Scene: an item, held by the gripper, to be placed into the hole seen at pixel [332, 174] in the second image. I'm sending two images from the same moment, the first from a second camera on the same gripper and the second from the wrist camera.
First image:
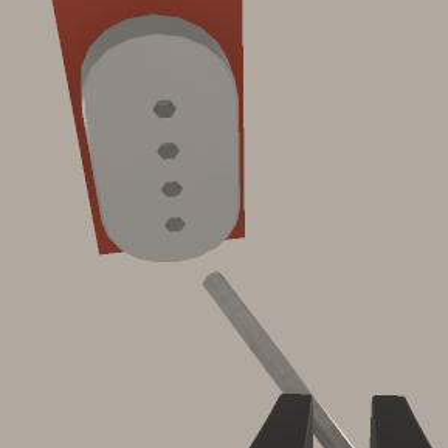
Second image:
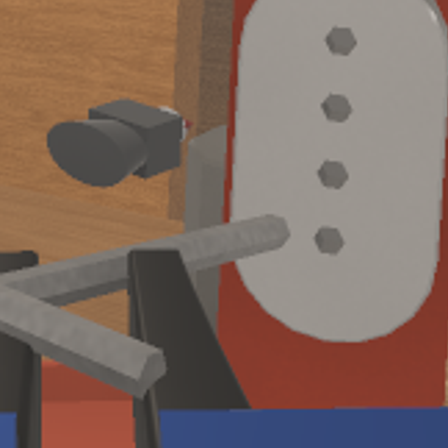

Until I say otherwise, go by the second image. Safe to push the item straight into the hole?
No. Swing the item's back end 24 deg right and 5 deg farther from the camera, pivoting on its tip. Move the item 4 mm right and 3 mm farther from the camera. Then push it straight in.
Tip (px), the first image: (211, 278)
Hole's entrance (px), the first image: (168, 150)
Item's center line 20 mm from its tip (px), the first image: (289, 382)
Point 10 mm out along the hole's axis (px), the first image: (174, 186)
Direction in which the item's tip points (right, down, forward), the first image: [-0.61, -0.67, 0.43]
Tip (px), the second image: (277, 230)
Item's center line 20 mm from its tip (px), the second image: (163, 258)
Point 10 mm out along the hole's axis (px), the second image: (324, 204)
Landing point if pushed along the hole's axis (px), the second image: (308, 141)
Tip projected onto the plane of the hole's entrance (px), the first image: (188, 166)
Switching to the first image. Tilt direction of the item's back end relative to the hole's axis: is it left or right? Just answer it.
Right
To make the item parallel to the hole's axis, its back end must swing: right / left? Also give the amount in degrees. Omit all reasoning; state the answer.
21 deg left
